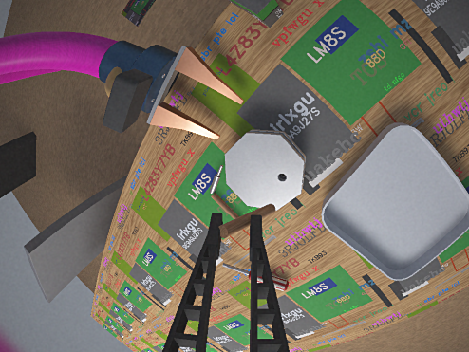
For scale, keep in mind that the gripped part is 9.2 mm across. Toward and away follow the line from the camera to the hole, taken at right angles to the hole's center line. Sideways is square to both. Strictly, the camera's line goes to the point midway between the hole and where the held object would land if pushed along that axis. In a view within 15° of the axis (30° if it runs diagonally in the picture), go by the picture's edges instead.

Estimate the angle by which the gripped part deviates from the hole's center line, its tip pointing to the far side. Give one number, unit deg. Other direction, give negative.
3

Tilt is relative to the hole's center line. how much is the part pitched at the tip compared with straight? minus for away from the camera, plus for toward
-3°

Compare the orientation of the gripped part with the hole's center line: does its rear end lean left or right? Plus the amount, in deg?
Left, 21°

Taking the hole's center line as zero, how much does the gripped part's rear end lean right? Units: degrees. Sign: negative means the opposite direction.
-21

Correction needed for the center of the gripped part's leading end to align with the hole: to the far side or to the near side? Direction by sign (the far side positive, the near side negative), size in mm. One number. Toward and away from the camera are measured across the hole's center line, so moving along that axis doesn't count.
4

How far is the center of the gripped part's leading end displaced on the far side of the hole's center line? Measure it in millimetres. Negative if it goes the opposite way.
-4

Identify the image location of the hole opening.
(282, 177)

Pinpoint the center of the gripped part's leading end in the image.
(271, 208)

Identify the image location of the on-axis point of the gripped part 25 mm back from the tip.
(255, 216)

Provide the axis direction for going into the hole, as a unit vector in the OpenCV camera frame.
[0.31, -0.53, 0.79]

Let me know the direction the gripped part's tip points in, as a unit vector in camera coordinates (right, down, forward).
[0.59, -0.30, 0.75]

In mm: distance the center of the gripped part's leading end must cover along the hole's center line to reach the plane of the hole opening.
Can't tell exactly at this size: about 74 to 102 mm. A closer look would help.

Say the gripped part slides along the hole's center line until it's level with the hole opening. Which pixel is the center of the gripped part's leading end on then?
(286, 176)
